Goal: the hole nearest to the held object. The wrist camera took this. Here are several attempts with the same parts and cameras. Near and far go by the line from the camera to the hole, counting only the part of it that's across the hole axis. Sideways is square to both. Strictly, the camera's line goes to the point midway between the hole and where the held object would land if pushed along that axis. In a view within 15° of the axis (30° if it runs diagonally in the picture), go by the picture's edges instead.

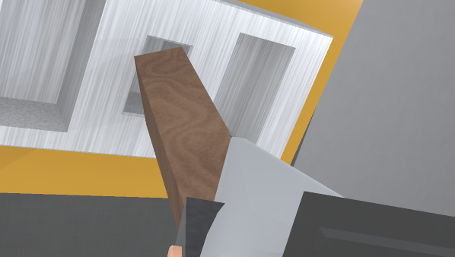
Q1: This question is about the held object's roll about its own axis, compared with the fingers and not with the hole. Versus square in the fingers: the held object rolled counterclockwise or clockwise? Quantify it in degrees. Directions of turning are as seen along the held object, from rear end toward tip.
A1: 19° counterclockwise

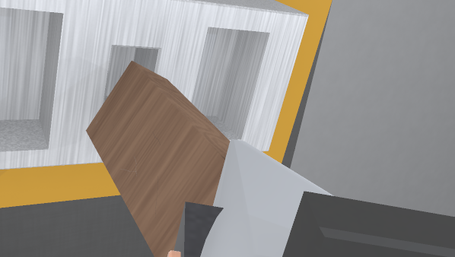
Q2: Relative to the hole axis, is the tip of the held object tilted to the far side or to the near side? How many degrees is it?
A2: 3° to the near side
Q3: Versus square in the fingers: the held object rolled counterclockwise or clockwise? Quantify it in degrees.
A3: 25° clockwise

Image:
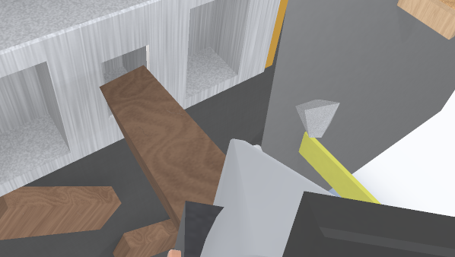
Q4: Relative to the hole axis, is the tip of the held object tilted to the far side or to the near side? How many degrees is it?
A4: 22° to the far side
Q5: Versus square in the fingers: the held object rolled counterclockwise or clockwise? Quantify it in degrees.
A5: 31° counterclockwise

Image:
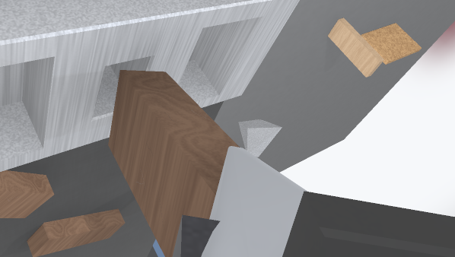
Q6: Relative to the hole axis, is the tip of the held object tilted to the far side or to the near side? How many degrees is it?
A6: 30° to the far side
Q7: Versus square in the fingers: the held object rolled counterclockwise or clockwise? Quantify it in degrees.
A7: 0°

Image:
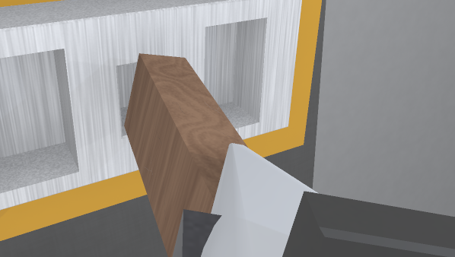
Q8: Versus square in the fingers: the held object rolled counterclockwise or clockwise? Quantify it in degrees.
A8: 0°

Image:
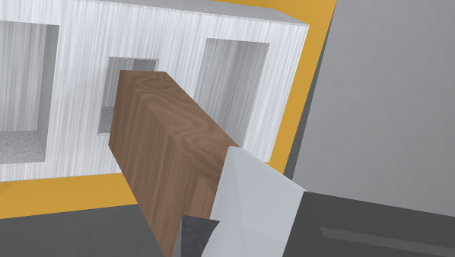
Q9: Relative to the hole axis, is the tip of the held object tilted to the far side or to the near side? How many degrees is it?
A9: 0°
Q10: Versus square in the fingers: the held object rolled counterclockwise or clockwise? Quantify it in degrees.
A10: 0°

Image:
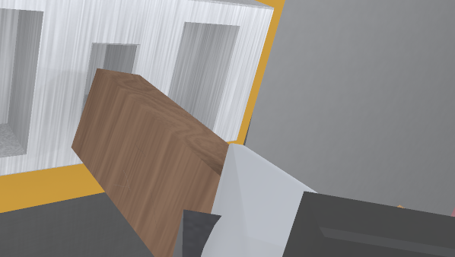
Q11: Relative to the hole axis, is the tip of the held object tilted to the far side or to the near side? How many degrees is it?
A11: 0°
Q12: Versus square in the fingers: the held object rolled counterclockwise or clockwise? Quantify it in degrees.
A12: 11° clockwise
